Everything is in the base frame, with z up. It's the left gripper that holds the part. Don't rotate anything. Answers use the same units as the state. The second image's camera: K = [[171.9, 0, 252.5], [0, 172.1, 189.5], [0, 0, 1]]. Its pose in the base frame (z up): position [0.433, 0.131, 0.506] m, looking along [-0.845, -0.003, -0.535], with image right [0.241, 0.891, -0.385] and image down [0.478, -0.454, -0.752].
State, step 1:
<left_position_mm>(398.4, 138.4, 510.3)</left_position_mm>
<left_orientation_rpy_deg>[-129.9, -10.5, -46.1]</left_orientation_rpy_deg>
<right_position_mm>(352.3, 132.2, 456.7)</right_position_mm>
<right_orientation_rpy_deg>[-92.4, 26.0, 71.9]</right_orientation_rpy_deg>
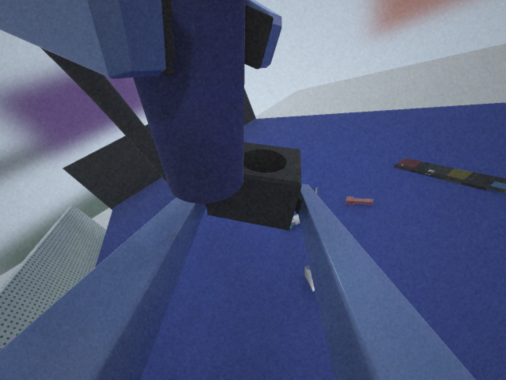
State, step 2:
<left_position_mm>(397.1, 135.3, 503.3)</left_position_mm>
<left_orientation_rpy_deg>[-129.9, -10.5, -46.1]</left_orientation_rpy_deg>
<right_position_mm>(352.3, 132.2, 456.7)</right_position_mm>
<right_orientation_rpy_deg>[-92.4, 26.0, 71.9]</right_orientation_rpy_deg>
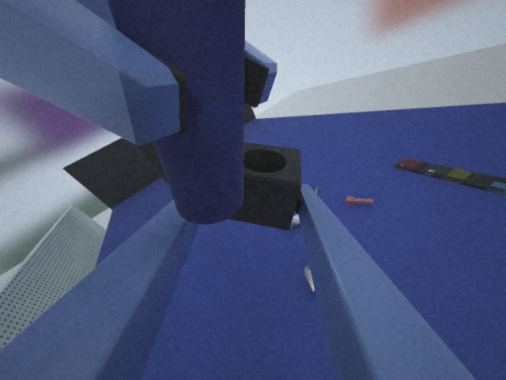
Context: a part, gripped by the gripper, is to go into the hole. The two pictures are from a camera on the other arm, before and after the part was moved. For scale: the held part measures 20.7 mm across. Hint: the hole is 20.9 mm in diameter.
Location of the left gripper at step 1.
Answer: (398.4, 138.4, 510.3)
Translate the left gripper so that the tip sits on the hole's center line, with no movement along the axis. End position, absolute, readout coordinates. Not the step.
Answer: (375.4, 158.7, 497.2)
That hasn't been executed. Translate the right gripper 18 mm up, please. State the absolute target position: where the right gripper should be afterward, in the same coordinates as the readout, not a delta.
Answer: (352.3, 132.2, 474.7)
